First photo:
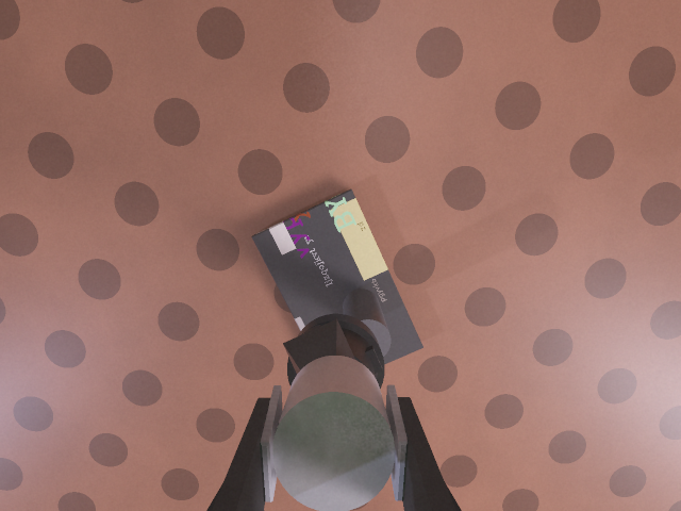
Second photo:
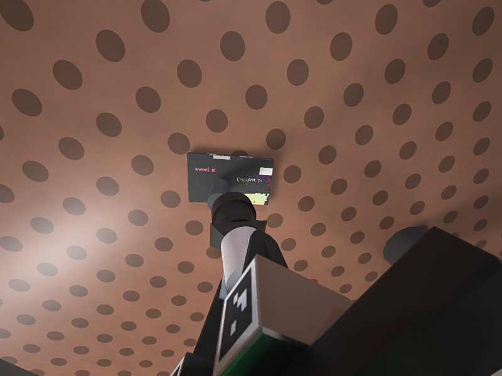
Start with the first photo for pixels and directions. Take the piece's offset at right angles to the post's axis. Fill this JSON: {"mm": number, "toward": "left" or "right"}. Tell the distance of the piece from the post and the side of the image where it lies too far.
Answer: {"mm": 12.5, "toward": "left"}
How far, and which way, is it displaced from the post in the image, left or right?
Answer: 12.5 mm left
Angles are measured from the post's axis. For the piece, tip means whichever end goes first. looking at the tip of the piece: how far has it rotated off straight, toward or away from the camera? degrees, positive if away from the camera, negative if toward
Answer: +10°
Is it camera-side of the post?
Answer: Yes.
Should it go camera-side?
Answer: No.
